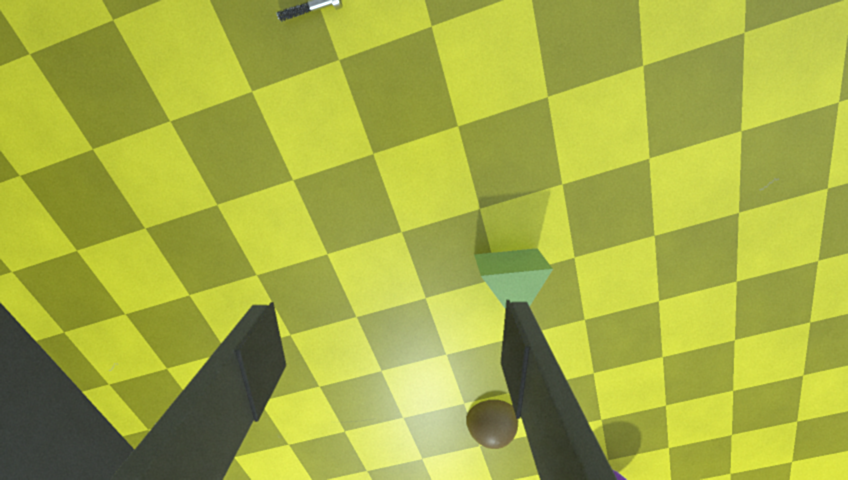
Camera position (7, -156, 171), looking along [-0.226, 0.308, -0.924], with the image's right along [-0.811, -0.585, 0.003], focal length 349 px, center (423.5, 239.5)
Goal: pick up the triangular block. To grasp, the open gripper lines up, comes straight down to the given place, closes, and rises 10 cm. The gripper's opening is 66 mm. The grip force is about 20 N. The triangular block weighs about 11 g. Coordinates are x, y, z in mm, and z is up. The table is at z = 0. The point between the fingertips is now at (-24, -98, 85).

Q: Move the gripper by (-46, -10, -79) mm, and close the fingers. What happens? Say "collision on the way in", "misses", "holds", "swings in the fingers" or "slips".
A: holds
